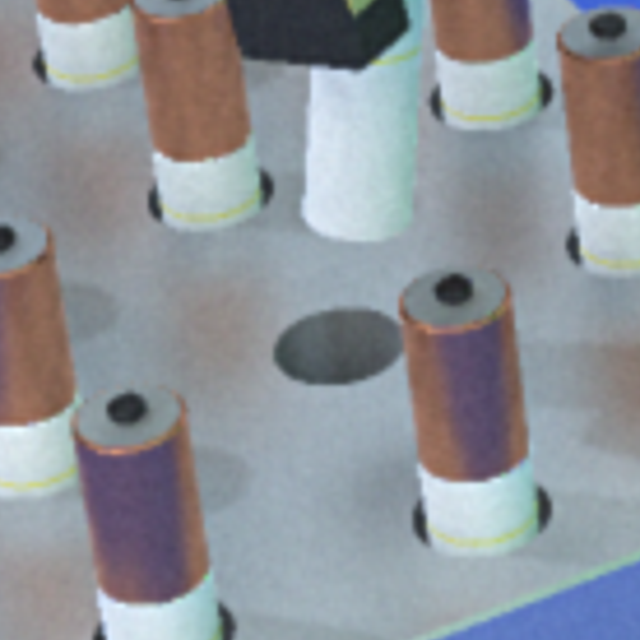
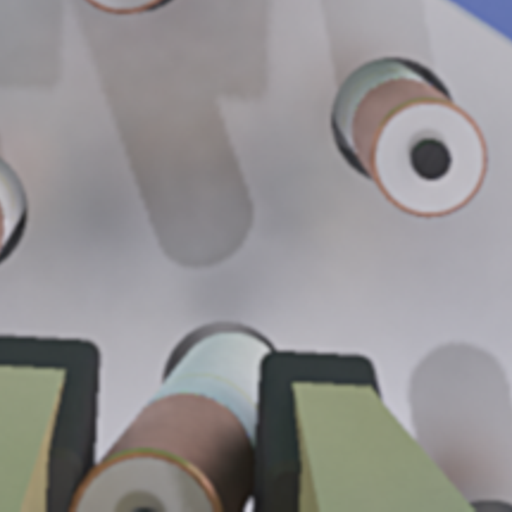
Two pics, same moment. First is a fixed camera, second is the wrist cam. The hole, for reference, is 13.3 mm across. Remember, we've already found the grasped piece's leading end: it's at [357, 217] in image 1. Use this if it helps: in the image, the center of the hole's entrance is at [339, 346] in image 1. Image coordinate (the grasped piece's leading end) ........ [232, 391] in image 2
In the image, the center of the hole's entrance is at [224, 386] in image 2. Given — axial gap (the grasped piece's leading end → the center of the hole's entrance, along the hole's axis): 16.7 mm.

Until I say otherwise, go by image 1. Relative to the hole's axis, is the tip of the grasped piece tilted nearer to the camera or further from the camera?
nearer
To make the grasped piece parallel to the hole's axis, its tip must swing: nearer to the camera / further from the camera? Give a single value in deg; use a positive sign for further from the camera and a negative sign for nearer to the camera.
+4
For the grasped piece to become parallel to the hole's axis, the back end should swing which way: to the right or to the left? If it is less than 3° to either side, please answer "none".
left
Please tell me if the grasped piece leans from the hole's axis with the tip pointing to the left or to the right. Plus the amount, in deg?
left, 9°
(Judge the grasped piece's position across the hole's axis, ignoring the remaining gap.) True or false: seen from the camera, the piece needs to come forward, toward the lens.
False
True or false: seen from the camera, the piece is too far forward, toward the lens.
True
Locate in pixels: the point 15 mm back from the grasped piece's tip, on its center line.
[365, 80]
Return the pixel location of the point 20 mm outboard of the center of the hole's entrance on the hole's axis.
[316, 177]
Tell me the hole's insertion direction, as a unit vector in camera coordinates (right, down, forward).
[0.09, 0.89, 0.45]
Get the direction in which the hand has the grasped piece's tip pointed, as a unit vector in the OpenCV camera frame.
[-0.06, 0.92, 0.38]
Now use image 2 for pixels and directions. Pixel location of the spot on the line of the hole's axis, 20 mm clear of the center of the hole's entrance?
[228, 456]
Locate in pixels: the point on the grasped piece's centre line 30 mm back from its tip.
[180, 477]
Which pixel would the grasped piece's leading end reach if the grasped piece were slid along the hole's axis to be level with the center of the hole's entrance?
[229, 340]
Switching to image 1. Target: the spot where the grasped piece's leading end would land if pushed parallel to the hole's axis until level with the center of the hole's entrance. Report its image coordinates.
[377, 359]
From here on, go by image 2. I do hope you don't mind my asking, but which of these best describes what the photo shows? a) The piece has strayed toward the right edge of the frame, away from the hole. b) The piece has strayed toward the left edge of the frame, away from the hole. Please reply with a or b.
a
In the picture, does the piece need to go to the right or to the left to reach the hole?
It needs to go to the left.
